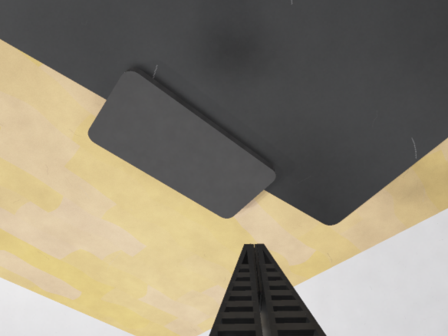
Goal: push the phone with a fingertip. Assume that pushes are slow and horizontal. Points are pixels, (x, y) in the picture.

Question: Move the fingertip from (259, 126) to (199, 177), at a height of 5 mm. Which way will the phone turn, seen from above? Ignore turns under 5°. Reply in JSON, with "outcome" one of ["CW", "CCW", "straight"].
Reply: {"outcome": "CW"}
